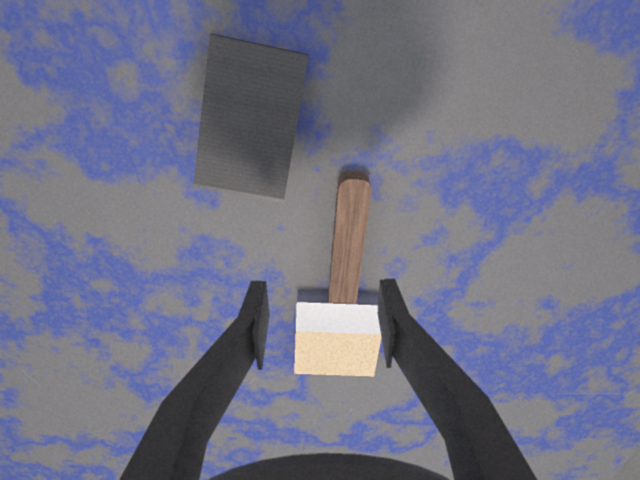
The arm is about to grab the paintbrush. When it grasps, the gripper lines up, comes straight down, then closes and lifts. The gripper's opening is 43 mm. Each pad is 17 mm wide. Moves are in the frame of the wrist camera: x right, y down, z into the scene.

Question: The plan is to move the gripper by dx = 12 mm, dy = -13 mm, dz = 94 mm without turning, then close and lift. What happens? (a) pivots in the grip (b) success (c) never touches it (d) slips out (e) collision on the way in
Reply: b

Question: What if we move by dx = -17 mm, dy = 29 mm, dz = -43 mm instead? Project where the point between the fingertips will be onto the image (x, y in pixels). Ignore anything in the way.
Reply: (264, 417)

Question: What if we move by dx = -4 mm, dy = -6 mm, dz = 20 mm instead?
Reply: (314, 278)
